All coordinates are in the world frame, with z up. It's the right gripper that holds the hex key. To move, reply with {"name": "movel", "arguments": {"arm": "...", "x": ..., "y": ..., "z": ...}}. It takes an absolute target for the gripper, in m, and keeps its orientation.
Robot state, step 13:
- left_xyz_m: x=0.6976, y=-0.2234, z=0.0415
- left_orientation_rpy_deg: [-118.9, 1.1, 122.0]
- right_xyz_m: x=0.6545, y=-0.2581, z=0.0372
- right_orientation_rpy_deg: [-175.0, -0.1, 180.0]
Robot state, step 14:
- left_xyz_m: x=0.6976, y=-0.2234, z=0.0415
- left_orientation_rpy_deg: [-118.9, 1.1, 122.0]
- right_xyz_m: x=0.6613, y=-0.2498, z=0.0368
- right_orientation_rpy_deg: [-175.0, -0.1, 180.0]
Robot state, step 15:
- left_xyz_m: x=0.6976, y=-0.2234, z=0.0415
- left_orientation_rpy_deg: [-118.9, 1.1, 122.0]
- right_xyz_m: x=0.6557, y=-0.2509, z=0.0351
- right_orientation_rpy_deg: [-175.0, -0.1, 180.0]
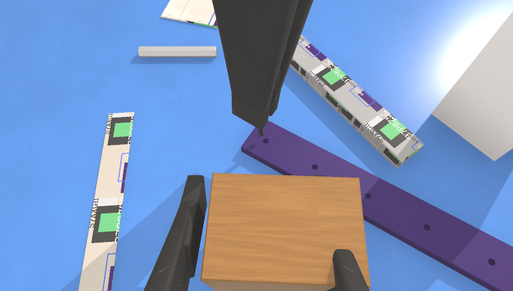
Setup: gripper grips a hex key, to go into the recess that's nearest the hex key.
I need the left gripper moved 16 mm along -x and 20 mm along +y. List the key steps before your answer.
Now at x=0.6976, y=-0.2234, z=0.0415
Move by x=-0.0160, y=0.0200, z=0.0000
x: 0.6976 - 0.0160 = 0.6816
y: -0.2234 + 0.0200 = -0.2034
z: 0.0415 + 0.0000 = 0.0415
Answer: {"name": "movel", "arguments": {"arm": "left", "x": 0.6816, "y": -0.2034, "z": 0.0415}}

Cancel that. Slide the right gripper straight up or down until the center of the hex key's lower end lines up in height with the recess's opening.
{"name": "movel", "arguments": {"arm": "right", "x": 0.6557, "y": -0.2509, "z": 0.0299}}

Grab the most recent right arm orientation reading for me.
[-175.0, -0.1, 180.0]
